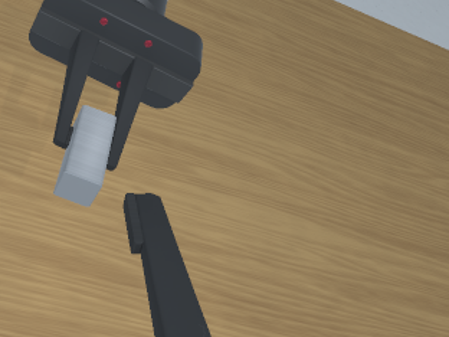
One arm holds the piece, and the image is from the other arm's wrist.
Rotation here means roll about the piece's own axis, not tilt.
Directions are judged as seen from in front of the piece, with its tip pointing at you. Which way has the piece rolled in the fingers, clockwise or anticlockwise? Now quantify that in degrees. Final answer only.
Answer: Anticlockwise, 6°
